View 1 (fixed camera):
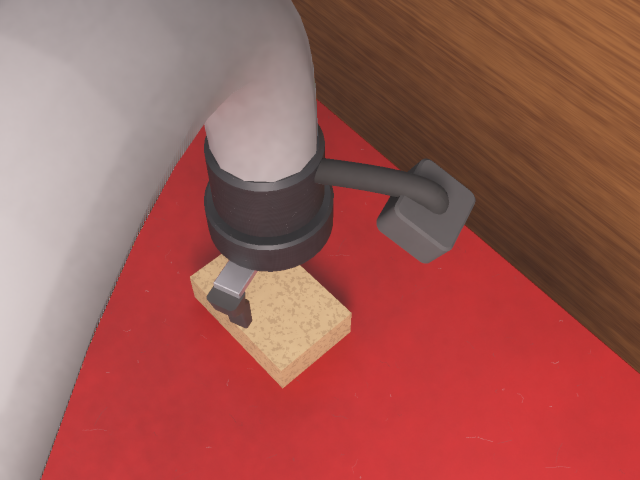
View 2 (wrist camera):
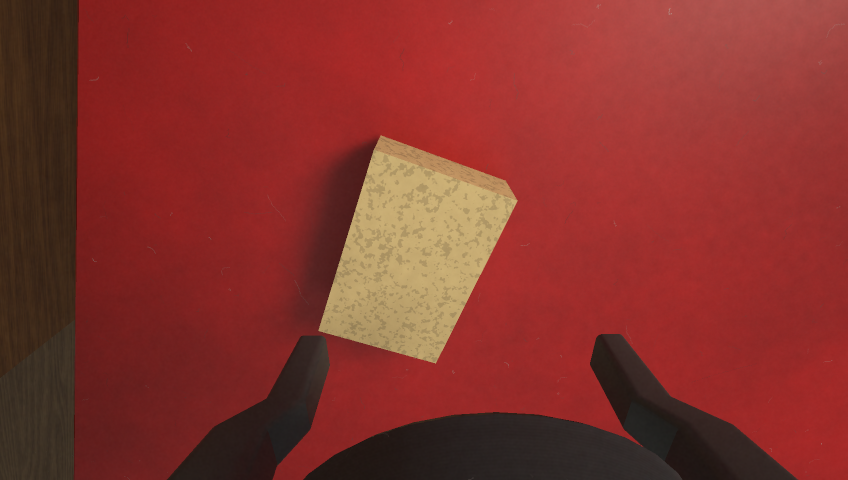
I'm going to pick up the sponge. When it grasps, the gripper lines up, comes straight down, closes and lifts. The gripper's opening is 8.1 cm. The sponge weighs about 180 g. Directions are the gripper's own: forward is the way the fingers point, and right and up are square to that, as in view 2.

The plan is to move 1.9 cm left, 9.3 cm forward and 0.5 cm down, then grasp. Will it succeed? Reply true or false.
false

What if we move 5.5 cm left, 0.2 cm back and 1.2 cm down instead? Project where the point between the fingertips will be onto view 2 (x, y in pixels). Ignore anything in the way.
(286, 384)

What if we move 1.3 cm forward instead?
(457, 324)

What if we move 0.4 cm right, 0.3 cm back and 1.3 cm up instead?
(476, 323)

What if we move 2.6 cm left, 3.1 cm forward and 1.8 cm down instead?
(387, 330)
